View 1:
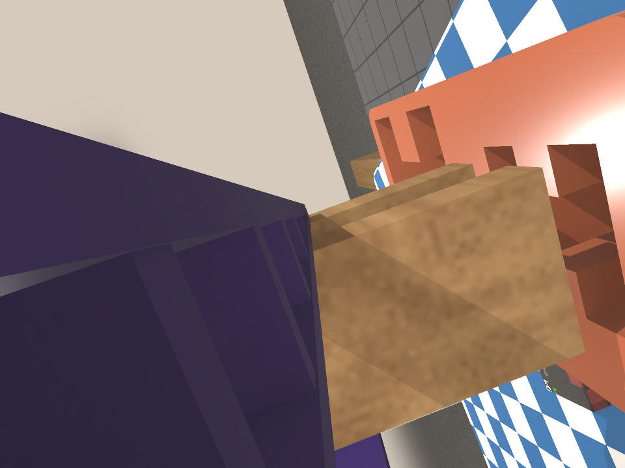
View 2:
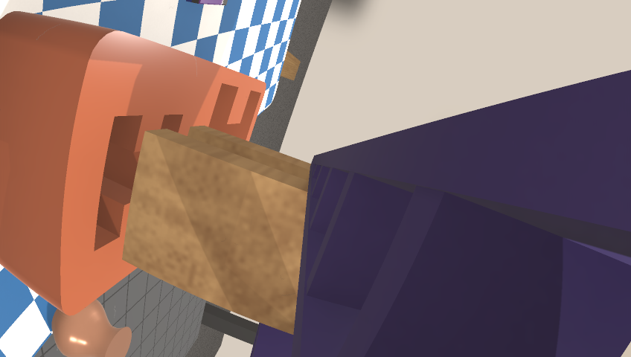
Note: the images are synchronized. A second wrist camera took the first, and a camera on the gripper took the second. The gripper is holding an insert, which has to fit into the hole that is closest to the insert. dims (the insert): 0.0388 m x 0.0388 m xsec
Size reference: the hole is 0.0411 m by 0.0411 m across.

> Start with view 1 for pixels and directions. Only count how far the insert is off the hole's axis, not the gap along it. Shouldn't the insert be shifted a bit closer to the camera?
Yes
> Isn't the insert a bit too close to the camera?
No
